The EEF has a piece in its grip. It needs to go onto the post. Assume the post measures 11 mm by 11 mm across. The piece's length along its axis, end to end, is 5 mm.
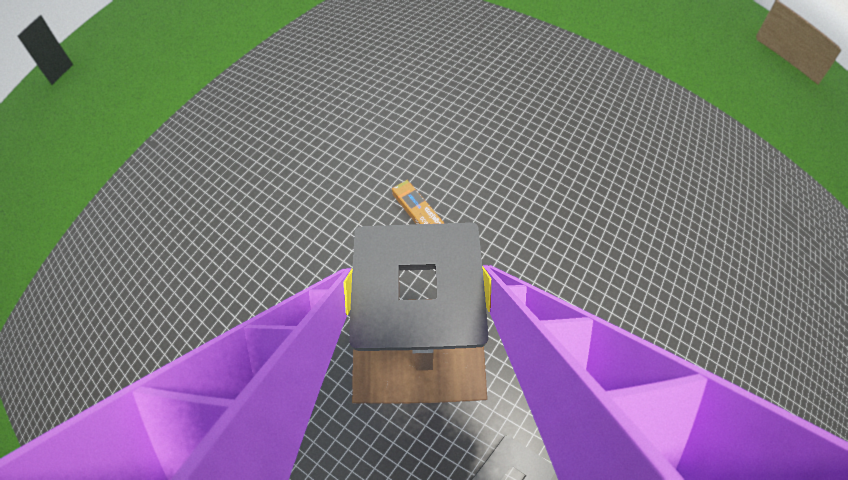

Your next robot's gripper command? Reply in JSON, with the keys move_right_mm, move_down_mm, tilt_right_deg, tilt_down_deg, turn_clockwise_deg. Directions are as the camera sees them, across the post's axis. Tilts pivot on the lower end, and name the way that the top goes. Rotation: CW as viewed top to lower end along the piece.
{"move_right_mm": -0.2, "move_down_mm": -0.4, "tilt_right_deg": 0, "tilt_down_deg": 0, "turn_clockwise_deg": 0}

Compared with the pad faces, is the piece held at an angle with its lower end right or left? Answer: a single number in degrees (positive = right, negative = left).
+2

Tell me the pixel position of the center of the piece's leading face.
(417, 286)

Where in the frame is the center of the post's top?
(422, 342)

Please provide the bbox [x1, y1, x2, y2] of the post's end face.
[412, 332, 433, 353]

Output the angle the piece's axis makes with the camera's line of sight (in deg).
21°

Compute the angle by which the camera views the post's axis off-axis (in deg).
13°

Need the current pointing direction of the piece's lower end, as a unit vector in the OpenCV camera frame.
[0.03, 0.46, 0.89]

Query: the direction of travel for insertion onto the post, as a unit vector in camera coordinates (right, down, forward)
[0.02, 0.46, 0.89]

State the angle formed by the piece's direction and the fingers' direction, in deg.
39°

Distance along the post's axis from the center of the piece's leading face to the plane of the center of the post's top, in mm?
Hard to tell when looking along the axis: roughly 66 to 88 mm. A side view would help.

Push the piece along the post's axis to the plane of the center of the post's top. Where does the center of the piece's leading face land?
(422, 343)
